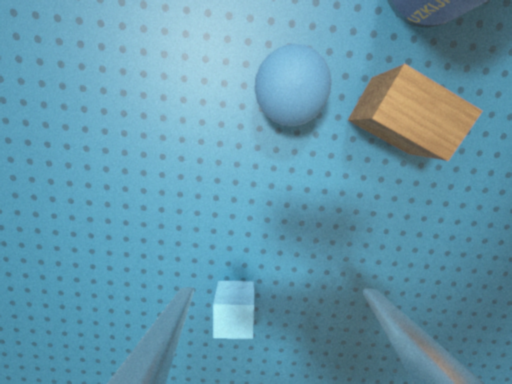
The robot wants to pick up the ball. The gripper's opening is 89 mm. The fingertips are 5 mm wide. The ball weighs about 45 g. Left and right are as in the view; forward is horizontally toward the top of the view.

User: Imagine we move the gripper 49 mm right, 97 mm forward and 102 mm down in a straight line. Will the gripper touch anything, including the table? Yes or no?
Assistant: Yes
